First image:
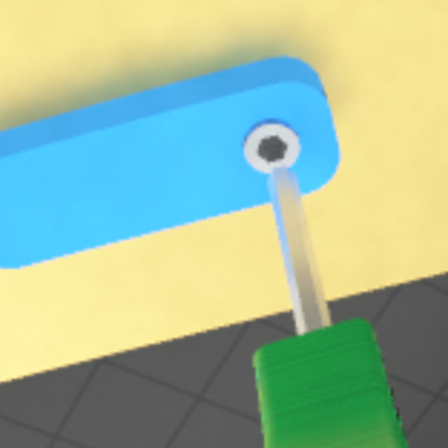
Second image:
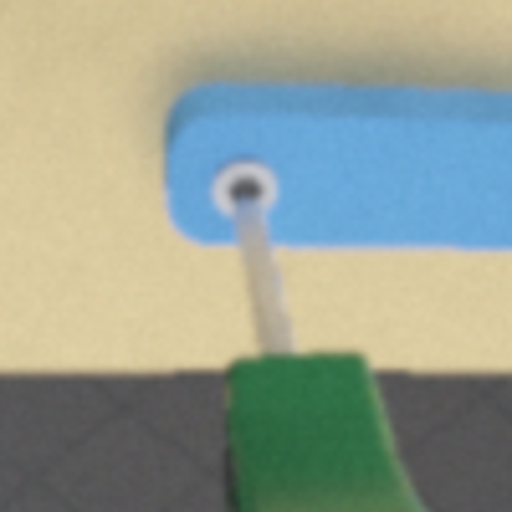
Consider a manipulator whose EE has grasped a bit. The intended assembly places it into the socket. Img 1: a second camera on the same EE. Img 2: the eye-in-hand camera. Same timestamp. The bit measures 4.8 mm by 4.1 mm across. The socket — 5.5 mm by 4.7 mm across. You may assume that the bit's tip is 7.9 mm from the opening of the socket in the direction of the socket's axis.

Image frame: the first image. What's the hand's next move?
Tilt the bit's tail end 3° towards the camera, pivoting on its leading end. Roll it 2° counterclockwise, as seen from its tail end. Move the bit 0.6 mm left and 1.2 mm towards the camera. Then push it straight in.
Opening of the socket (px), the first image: (272, 149)
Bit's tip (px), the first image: (281, 177)
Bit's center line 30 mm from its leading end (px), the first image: (305, 285)
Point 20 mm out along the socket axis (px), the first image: (284, 208)
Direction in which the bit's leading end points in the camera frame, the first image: [-0.07, -0.66, 0.74]
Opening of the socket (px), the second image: (245, 191)
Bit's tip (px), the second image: (248, 211)
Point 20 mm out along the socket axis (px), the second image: (260, 264)
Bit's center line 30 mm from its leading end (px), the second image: (272, 323)
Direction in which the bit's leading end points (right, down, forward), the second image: [-0.05, -0.59, 0.80]
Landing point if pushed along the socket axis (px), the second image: (242, 183)
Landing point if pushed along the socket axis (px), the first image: (276, 154)
